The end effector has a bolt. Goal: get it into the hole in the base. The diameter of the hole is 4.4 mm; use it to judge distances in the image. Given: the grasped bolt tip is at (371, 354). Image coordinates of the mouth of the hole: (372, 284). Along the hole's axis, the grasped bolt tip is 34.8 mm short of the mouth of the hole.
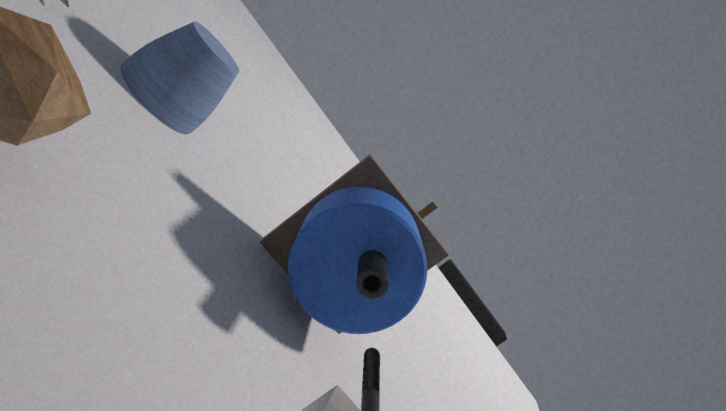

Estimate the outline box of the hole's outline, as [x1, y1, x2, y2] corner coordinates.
[363, 276, 381, 292]
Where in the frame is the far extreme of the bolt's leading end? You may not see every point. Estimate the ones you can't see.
(371, 361)
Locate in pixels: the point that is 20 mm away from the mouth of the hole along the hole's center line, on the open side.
(372, 321)
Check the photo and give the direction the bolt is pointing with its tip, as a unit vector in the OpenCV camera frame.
[0.03, -0.27, 0.96]
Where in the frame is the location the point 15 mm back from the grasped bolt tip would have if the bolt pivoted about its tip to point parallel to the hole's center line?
(371, 405)
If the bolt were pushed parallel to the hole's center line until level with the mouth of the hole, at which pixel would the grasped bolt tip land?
(371, 281)
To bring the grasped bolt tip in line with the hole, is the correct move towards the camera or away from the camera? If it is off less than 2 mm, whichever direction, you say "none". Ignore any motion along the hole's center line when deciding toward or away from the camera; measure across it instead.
none
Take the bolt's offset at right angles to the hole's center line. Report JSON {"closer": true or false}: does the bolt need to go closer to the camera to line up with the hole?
{"closer": false}
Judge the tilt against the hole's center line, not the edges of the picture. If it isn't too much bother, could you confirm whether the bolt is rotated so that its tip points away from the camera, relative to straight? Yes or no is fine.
No
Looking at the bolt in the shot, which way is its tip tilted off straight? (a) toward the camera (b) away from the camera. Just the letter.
a
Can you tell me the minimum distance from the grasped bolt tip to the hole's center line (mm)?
0.9 mm
